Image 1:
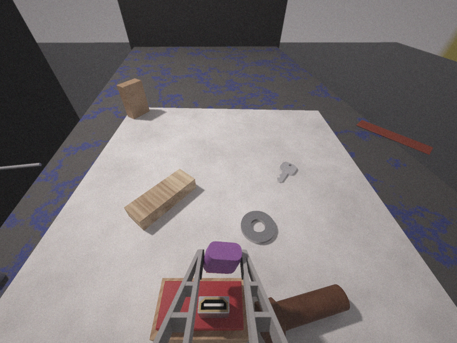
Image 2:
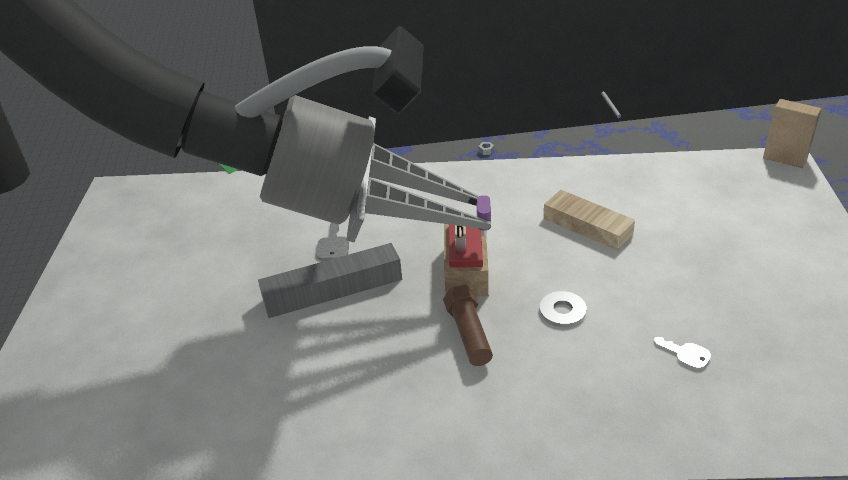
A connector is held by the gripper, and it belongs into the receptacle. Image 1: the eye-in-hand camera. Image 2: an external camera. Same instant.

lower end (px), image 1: (217, 269)
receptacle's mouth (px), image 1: (213, 304)
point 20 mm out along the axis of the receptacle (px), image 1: (212, 295)
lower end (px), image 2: (483, 229)
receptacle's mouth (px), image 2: (460, 231)
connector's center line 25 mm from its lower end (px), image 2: (483, 206)
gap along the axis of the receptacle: 2.5 mm
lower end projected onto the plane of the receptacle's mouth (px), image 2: (483, 231)
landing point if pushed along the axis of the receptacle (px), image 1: (217, 271)
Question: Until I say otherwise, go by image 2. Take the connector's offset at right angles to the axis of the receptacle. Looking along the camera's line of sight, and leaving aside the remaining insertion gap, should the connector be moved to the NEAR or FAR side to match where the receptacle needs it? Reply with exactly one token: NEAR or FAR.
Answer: FAR
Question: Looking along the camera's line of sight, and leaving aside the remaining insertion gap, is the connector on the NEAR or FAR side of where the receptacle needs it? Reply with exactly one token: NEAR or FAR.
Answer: NEAR
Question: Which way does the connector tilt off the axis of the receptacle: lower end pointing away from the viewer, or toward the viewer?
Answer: away
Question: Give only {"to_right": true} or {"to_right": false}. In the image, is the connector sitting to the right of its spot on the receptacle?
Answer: {"to_right": true}
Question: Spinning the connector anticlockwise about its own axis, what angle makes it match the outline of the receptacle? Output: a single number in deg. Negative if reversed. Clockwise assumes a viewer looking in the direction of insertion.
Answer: 0
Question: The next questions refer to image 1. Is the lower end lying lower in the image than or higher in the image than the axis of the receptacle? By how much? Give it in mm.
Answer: higher, 17.9 mm
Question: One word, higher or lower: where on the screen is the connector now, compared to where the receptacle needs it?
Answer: higher
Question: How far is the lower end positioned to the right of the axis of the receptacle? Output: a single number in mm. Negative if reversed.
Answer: 1.2
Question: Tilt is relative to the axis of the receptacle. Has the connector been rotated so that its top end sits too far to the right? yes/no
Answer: yes
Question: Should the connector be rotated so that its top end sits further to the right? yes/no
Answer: no
